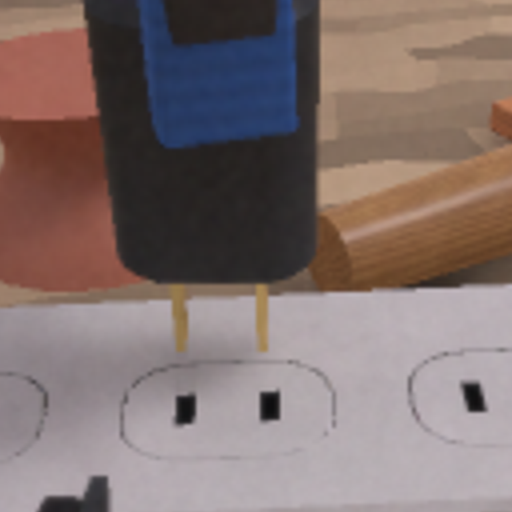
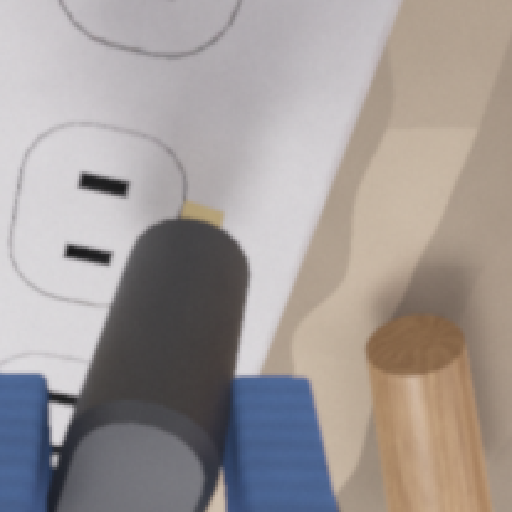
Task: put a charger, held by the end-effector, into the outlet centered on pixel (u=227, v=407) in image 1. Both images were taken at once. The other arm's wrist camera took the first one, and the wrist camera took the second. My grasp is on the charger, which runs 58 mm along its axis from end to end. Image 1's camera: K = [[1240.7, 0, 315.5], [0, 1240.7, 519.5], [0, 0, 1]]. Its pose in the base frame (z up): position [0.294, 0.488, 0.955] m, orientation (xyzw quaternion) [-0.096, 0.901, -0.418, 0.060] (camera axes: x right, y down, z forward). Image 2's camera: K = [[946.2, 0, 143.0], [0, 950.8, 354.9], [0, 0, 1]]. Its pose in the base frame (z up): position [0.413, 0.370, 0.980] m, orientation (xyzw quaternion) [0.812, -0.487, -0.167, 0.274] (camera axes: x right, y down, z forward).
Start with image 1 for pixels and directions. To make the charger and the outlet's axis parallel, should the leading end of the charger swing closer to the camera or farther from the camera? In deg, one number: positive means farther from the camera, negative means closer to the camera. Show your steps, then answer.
If it were straight, the charger would be seen about 58° from end-on
It's seen about 49° from end-on
Its back end leans 58 - 49 = 9° closer to the camera, so its leading end points farther from the camera
So: -9
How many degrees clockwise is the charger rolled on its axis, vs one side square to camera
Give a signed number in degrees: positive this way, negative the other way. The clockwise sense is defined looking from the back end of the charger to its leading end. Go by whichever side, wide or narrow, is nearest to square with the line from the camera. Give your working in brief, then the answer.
Across its leading end, its midline runs from [177, 339] to [267, 340]
Square to the camera, that would run from [177, 342] to [267, 337]
So it's rolled about 5° clockwise
So: 5
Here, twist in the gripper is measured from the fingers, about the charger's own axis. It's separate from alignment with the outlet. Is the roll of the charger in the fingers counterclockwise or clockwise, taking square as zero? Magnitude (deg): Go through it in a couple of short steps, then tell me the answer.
Across its leading end, its midline runs from [177, 339] to [267, 340]
Square in the fingers, that would run from [178, 347] to [266, 332]
So it's rolled about 14° clockwise
So: 14° clockwise
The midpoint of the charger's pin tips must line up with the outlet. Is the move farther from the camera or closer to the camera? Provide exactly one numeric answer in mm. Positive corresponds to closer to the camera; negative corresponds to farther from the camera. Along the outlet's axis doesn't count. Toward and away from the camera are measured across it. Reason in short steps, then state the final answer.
Image 1: leading end at [222, 340], outlet at [227, 407]
Image 2: leading end at [192, 243], outlet at [95, 220]
Let g be the gap along the axis, d the offset away from image 1's camera, and s the offset to the right in image 1
s ≈ 0.1 mm
In image 1 it looks 10.7 mm out along the axis: 0.82 g + 0.57 d = 10.7
In image 2 it looks 15.3 mm across the axis (right is positive): 1.0 d - 0.05 s = 15.3
Solving: g = 2.4 mm, d = 15.3 mm
So: 15.3
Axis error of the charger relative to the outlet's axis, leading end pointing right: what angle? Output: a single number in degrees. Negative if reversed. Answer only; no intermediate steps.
-1
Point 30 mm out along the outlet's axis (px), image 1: [211, 224]
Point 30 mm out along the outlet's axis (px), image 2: [85, 334]
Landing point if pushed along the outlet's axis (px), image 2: [191, 235]
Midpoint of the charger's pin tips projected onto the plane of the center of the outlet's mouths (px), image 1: [223, 352]
